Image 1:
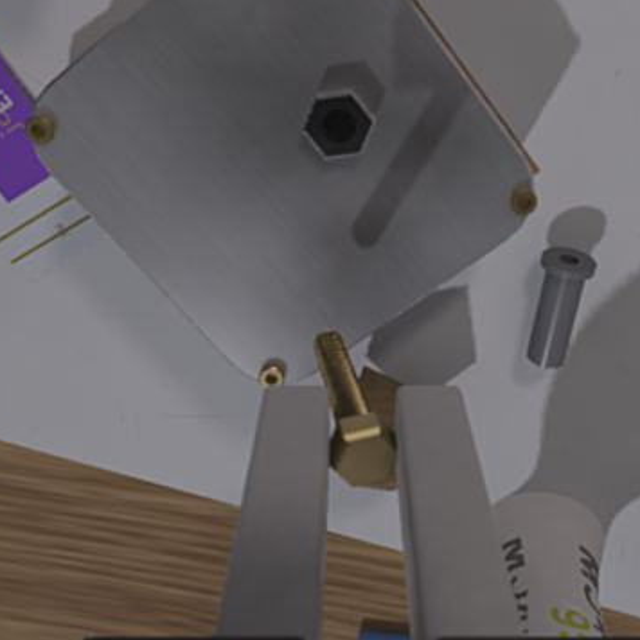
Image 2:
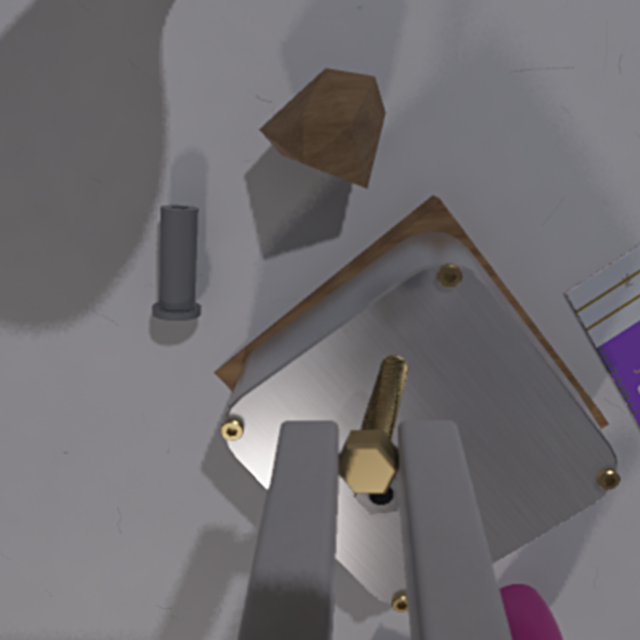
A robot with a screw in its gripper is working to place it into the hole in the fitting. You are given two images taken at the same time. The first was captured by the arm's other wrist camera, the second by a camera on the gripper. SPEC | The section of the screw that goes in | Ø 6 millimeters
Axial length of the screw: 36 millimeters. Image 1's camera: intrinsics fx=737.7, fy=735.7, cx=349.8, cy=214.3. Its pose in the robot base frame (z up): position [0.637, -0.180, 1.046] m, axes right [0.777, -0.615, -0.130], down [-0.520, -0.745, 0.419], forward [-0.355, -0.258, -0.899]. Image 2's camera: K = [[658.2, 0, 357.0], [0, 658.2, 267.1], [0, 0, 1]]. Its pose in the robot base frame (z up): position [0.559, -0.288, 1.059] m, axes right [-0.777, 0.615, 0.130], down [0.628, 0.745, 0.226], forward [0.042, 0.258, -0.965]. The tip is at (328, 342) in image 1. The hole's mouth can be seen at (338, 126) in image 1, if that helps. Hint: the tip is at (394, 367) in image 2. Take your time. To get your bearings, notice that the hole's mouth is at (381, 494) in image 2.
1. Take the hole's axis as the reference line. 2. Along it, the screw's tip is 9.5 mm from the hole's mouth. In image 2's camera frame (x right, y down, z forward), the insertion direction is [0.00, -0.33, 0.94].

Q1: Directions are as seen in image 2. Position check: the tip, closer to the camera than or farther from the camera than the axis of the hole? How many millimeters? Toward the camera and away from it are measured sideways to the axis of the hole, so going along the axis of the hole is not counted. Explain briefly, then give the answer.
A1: Image 2: tip at (394, 367), hole at (381, 494)
Image 1: tip at (328, 342), hole at (338, 126)
Let g be the gap along the axis, d the offset away from image 2's camera, and s the offset to the right in image 2
s ≈ 5.3 mm
In image 2 it looks -25.2 mm out along the axis: 0.62 g + 0.79 d - 0.02 s = -25.2
In image 1 it looks 40.9 mm out along the axis: 0.21 g - 0.97 d + 0.15 s = 40.9
Solving: g = 9.6 mm, d = -39.3 mm
=> closer, 39.3 mm
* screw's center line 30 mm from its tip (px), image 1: (359, 437)
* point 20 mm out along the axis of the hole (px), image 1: (337, 153)
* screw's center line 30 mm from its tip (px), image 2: (371, 450)
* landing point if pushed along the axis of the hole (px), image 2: (392, 347)
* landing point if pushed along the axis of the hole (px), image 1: (329, 319)
